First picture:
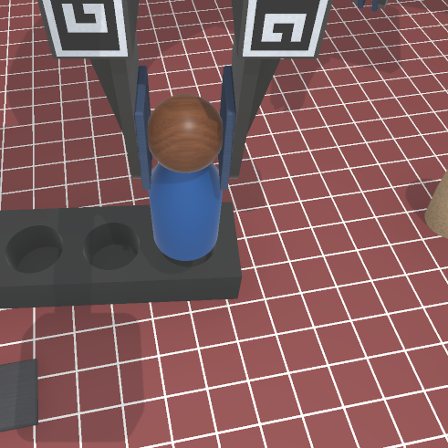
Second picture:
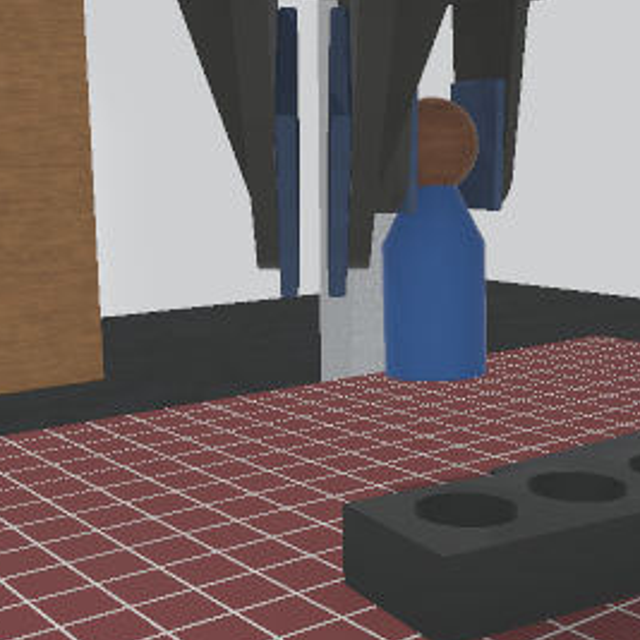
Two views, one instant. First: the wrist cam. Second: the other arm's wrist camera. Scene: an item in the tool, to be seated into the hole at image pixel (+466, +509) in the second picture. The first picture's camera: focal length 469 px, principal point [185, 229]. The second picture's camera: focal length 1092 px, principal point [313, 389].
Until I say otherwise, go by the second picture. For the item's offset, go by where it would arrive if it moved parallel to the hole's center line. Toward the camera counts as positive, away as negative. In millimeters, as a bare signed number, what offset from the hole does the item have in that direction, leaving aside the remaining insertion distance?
-14
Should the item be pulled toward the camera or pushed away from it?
pulled
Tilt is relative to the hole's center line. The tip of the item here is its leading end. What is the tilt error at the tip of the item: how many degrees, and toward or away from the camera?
3° toward the camera
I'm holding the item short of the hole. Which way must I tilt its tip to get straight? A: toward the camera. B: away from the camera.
B
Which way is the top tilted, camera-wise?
Away from the camera.
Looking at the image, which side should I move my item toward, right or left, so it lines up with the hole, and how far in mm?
Right, 8 mm
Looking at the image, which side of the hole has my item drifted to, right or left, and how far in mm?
Left, 8 mm
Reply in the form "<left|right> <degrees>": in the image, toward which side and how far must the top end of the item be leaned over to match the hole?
right 2
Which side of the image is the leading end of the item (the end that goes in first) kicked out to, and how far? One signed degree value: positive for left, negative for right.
-2°
